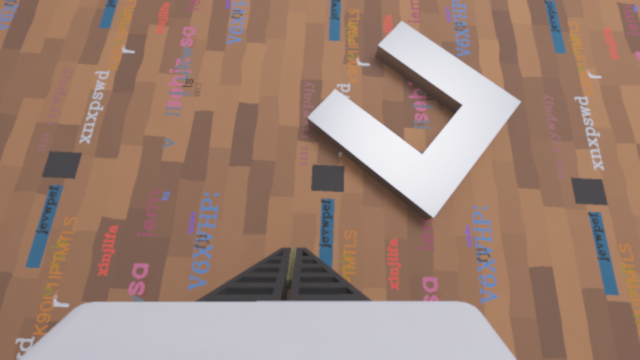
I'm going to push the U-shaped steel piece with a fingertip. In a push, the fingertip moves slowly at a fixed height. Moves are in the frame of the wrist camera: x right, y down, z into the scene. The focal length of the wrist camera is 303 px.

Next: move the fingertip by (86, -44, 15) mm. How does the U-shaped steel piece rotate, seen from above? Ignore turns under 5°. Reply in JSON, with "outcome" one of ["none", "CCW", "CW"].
{"outcome": "CCW"}

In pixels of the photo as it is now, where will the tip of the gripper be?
(442, 169)

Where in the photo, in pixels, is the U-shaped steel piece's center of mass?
(421, 120)

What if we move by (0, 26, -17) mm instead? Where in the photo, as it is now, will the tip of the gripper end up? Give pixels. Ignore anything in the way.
(290, 314)
